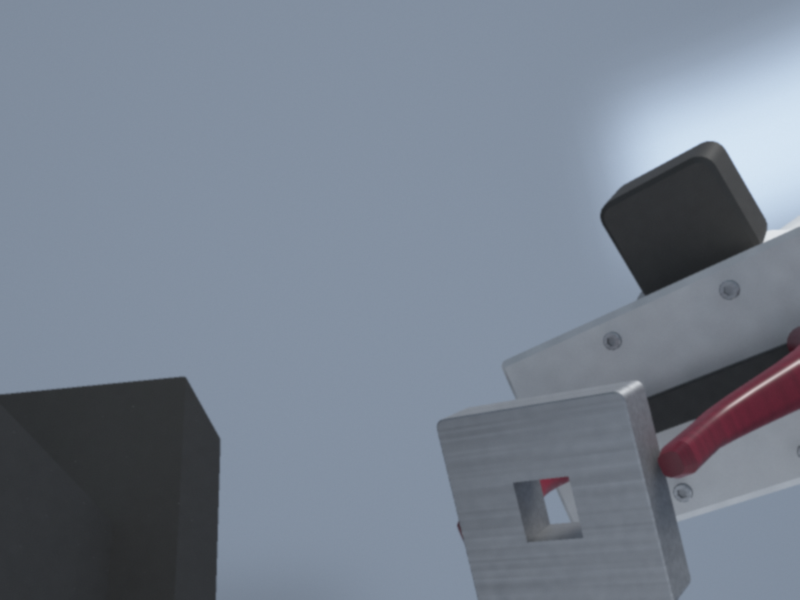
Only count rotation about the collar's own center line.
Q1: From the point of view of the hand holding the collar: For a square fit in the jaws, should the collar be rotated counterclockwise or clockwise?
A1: Clockwise
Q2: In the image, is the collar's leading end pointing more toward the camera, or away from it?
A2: Toward
